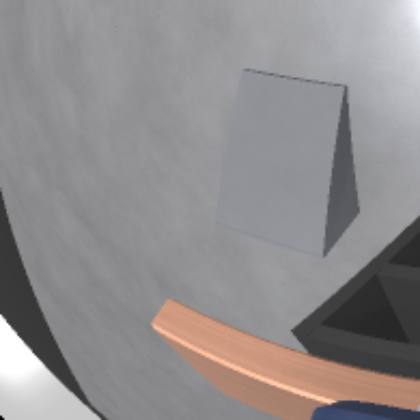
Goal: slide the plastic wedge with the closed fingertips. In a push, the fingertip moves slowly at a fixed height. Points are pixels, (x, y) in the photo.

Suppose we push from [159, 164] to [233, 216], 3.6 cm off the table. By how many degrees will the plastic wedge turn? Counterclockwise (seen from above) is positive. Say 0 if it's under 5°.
13
